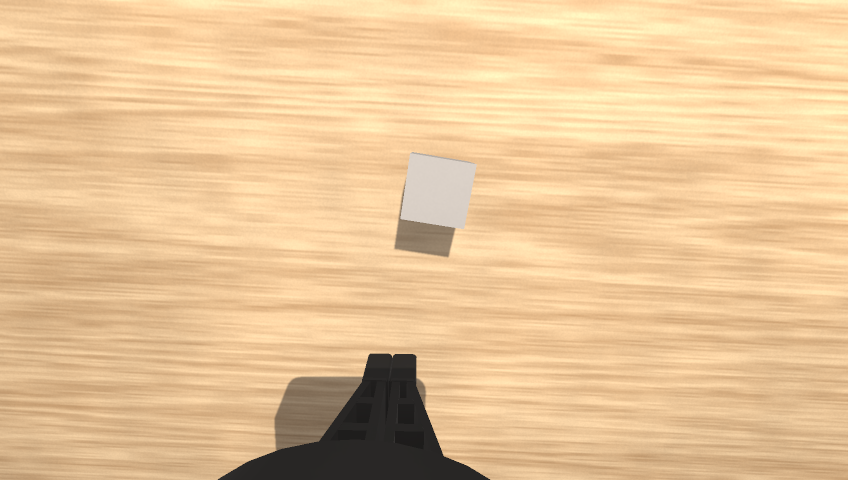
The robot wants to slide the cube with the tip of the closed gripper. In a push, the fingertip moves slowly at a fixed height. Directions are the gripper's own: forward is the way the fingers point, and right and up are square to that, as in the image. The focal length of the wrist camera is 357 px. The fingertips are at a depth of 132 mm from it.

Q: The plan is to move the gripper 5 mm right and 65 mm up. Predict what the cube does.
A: It slides, and turns clockwise by about 25° (seen from above).

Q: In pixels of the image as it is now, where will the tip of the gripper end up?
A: (407, 202)
